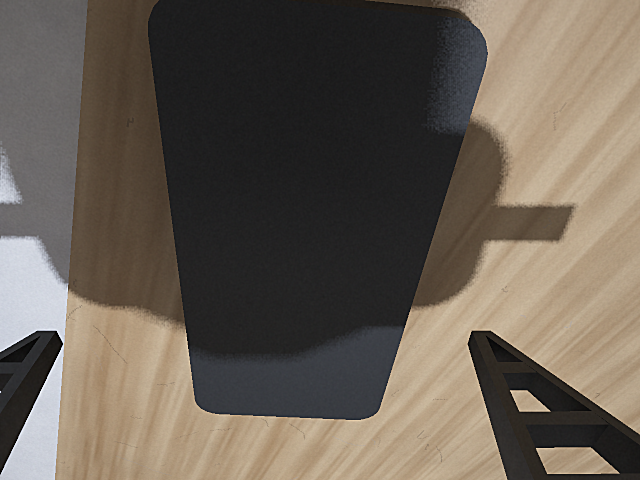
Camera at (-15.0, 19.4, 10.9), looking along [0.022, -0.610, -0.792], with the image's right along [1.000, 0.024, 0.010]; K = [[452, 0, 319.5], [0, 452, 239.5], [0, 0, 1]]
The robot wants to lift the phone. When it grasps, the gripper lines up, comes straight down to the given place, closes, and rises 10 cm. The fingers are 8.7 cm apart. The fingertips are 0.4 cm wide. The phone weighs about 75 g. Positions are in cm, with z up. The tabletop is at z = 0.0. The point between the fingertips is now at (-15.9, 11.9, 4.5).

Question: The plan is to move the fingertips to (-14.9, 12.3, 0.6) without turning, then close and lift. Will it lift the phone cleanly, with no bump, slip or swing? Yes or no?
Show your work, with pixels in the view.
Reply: Open fingertips: (156, 217) and (469, 218)
Their height above the table: 0.6 cm
Way in: clear.
The fingers overlap it by 0.3 cm from their tips.
Width at the pads: 7.1 cm
Once gripped, the pads press on it about 5° from head-on.
Weight: about 75 g
Center of mass: (300, 269), 2.0 cm horizontally from the middle of where it's gripped
The pads can hold that.
Answer: Yes
